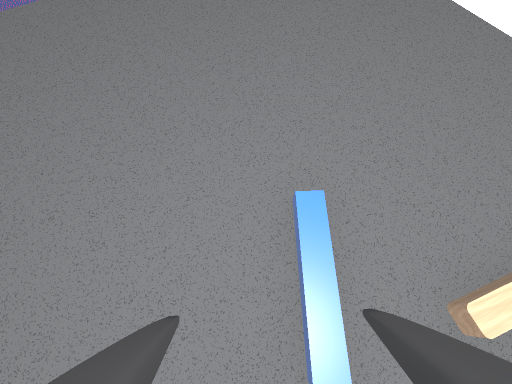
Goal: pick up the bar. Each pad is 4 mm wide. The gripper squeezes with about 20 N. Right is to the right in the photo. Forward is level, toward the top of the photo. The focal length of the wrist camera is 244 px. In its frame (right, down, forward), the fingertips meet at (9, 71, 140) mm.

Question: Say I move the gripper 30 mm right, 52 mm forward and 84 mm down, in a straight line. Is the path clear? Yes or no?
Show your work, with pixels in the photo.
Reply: Path of the gripper's tip: (271, 315) to (294, 252)
Height above the table: 63 mm to -21 mm
After 78 mm, a finger hits the table at (351, 262).
Answer: No

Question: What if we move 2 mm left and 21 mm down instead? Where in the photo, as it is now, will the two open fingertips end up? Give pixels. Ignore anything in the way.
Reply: (186, 317) and (346, 311)

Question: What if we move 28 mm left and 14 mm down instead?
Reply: (140, 317) and (309, 311)

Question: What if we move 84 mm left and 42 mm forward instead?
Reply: (56, 244) and (221, 239)

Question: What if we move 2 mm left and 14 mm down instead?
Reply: (182, 317) and (349, 311)

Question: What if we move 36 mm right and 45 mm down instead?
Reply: (245, 315) and (385, 310)

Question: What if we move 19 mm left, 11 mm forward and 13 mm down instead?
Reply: (157, 297) and (321, 292)

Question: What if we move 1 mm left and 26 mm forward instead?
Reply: (183, 271) and (352, 266)
